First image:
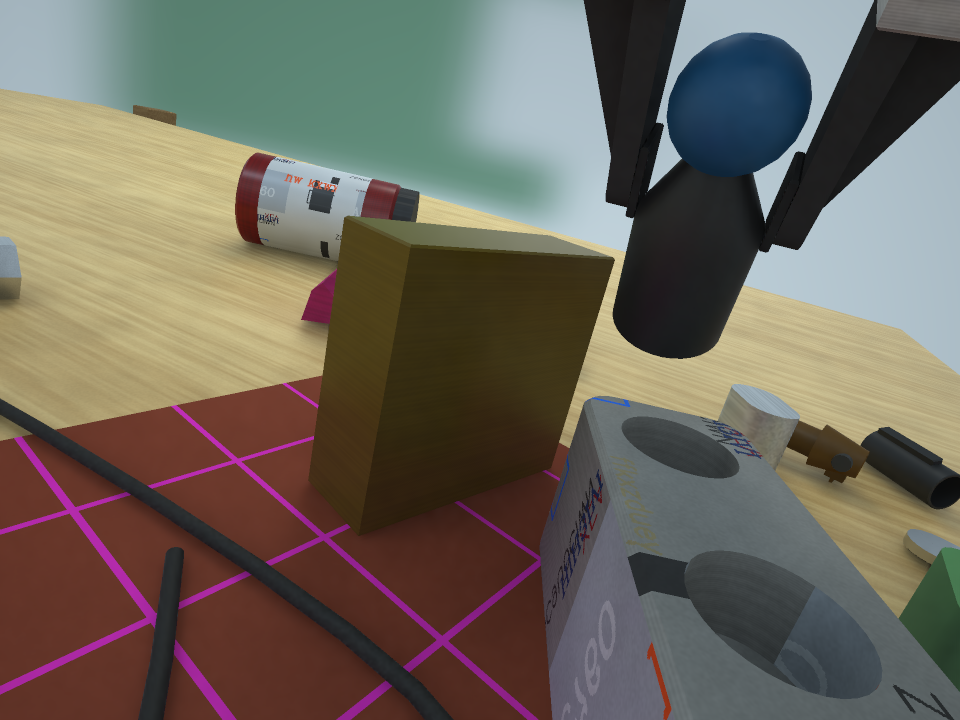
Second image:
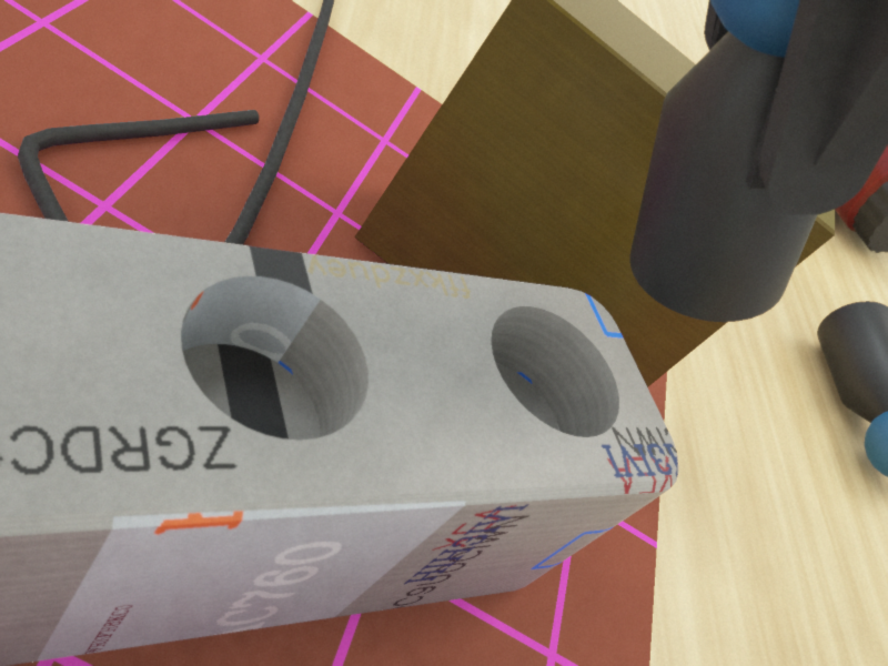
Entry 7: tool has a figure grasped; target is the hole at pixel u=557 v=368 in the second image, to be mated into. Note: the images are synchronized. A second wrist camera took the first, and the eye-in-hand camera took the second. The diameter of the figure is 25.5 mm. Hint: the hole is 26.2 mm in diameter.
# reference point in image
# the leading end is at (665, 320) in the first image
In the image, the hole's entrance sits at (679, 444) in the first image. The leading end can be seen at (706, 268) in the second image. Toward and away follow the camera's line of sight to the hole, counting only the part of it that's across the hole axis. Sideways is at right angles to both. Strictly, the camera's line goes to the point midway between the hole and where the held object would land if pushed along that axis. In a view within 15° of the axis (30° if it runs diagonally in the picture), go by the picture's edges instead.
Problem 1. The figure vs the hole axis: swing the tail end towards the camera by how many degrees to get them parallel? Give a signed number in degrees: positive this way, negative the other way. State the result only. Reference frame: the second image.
-20.1

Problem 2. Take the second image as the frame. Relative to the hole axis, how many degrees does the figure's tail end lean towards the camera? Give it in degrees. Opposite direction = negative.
20.1

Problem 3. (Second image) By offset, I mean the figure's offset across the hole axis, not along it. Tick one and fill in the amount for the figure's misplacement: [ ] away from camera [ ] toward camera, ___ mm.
Away from camera, 18.9 mm

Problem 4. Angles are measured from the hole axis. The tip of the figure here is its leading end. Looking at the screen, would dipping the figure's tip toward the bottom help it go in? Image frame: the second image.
No

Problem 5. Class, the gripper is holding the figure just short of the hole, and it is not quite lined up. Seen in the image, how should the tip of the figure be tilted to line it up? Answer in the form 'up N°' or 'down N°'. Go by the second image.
up 23.1°
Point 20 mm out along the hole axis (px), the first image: (710, 363)
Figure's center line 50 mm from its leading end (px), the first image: (733, 115)
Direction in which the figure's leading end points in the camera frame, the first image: [0.01, 0.67, 0.74]
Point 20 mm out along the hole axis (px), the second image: (634, 296)
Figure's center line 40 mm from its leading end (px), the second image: (777, 45)
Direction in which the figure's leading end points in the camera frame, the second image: [0.00, 0.67, 0.74]
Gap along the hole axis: 22.7 mm
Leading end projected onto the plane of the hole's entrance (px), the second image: (619, 345)
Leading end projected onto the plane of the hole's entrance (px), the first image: (636, 404)
